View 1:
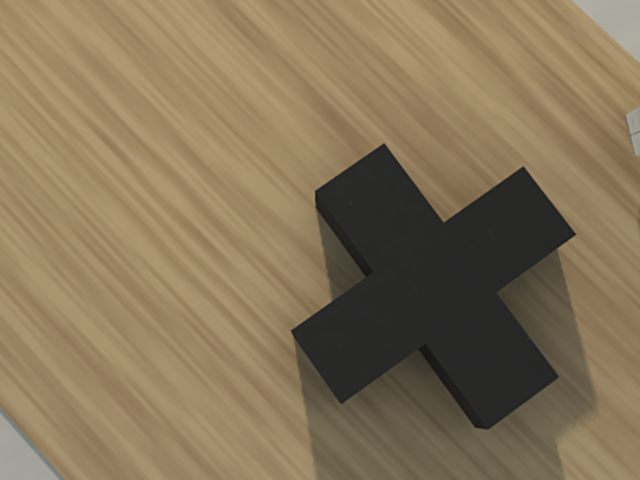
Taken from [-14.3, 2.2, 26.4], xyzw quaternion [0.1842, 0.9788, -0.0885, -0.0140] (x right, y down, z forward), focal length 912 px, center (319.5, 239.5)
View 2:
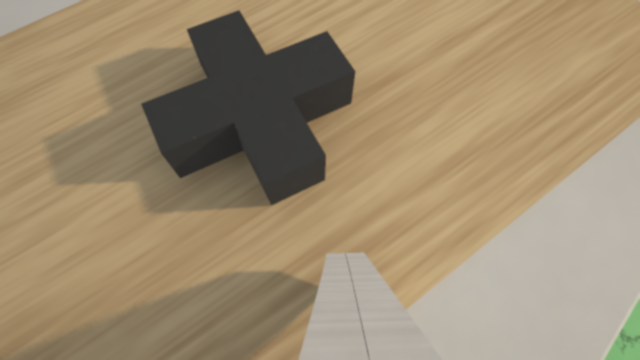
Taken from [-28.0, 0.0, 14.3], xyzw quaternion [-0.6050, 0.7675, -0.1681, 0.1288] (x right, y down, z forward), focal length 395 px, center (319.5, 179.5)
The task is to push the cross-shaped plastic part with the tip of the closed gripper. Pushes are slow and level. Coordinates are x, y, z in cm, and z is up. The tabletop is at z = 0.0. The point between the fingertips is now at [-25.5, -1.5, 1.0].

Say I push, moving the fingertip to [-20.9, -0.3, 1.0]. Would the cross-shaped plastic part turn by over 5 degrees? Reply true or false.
false

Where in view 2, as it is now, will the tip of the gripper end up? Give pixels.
[281, 159]

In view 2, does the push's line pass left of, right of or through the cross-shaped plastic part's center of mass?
Through it
